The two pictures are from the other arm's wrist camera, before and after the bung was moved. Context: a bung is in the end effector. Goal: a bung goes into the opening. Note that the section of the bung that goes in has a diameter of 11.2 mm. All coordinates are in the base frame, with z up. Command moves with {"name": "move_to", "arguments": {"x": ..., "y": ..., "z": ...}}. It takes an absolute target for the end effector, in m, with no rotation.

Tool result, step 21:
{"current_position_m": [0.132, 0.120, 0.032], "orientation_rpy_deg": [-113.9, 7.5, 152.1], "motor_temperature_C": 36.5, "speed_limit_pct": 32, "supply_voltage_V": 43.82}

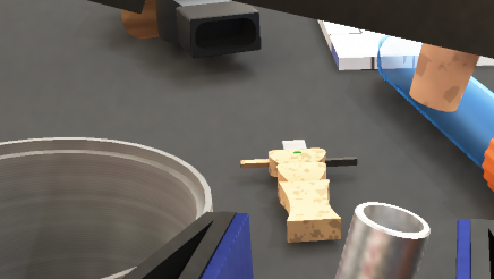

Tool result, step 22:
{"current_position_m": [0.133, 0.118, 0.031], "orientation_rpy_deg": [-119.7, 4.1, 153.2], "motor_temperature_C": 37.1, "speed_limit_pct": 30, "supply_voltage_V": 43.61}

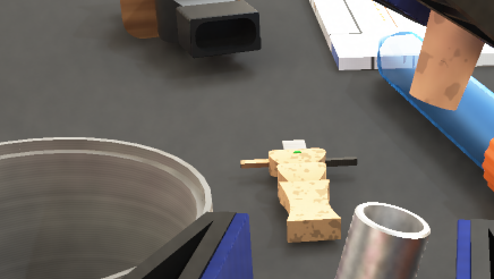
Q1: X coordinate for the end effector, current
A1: 0.133 m
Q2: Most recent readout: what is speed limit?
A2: 30%
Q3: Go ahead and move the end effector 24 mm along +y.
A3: {"name": "move_to", "arguments": {"x": 0.133, "y": 0.142, "z": 0.031}}
